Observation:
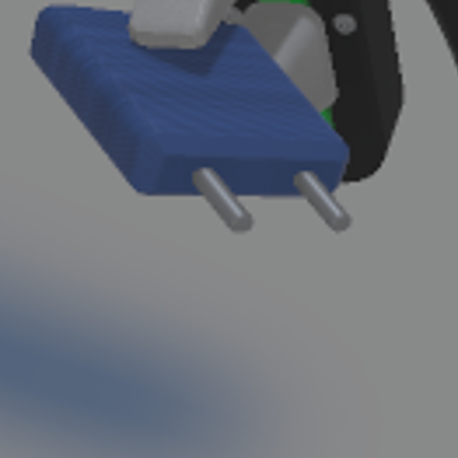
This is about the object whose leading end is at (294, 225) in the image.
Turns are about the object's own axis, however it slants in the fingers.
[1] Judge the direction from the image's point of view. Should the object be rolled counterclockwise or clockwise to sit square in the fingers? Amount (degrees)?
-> Counterclockwise, 18°
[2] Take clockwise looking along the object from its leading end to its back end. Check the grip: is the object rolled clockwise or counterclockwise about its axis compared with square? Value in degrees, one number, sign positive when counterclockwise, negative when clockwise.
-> -18
